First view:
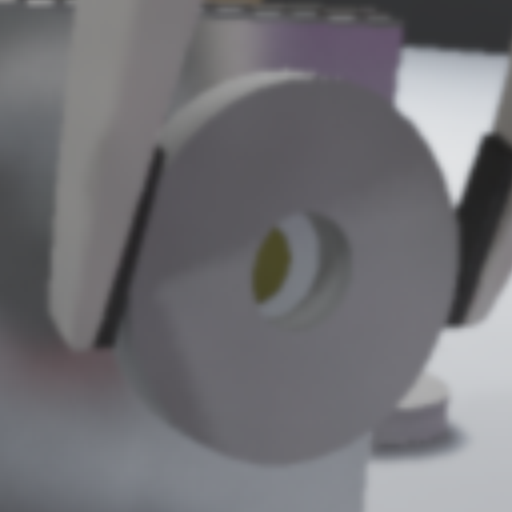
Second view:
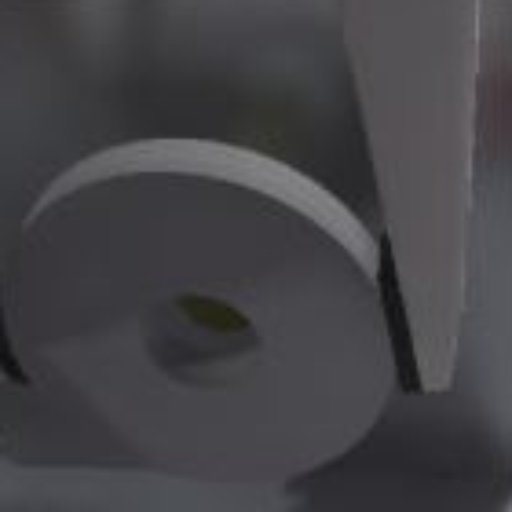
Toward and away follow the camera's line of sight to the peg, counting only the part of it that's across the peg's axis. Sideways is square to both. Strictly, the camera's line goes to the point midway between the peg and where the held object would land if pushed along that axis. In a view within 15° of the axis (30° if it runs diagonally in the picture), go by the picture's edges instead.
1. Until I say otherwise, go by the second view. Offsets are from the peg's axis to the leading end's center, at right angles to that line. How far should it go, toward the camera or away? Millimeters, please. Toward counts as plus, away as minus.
-0.8 mm
